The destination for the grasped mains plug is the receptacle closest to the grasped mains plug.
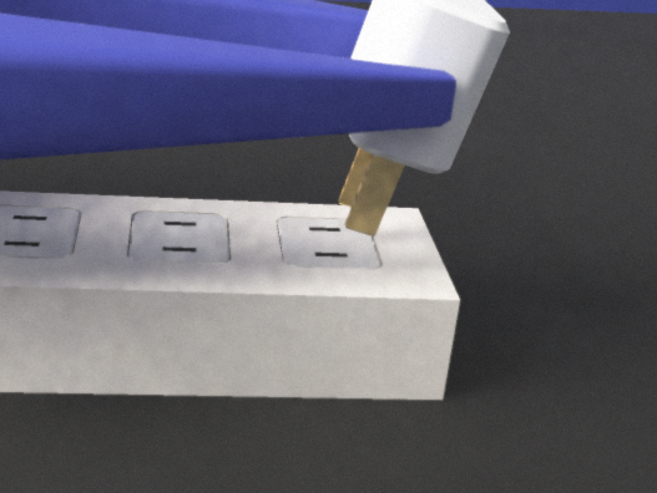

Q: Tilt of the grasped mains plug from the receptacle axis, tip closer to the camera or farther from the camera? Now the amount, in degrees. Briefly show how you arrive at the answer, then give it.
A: If it were straight, the grasped mains plug would be seen about 67° from end-on
It's seen about 71° from end-on
Its back end leans 71 - 67 = 4° farther from the camera, so its tip points closer to the camera
Final answer: 4° closer
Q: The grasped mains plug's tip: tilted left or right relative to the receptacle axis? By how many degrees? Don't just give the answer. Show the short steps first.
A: Tip at (355, 219)
30 mm back along its center line: (412, 78)
If it were straight, that would be at (372, 70)
The difference has a component of 41.3 px right
At about 5.32 px/mm, that's 41.3 / 5.32 = 7.8 mm
Its back end leans asin(7.8 / 30) = 15° that way, so its tip points left
Final answer: 15° left
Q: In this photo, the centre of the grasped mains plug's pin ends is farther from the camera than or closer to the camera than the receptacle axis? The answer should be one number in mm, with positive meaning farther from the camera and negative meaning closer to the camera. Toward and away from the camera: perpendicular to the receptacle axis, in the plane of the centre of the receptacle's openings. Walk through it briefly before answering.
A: Tip at (355, 219), receptacle at (327, 241)
Gap along the axis ≈ 7.6 mm
Pushed straight in, it lands at (351, 253)
Its miss has a component of 9.4 px closer to the camera
Scale that way ≈ 2.0 px/mm
Offset = 9.4 / 2.0 = 4.7 mm
Final answer: -4.7
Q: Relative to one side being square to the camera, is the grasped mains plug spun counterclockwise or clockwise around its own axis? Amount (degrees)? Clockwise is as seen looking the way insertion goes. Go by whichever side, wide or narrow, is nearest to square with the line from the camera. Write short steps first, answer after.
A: Across its tip, its midline runs from (341, 214) to (370, 223)
Square to the camera, that would run from (341, 213) to (370, 225)
So it's rolled about 14° counterclockwise
Final answer: 14° counterclockwise
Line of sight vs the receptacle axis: 66°
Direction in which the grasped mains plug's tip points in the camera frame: [-0.34, 0.82, 0.46]
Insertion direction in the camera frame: [-0.09, 0.85, 0.52]
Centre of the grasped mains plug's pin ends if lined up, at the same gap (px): (331, 207)
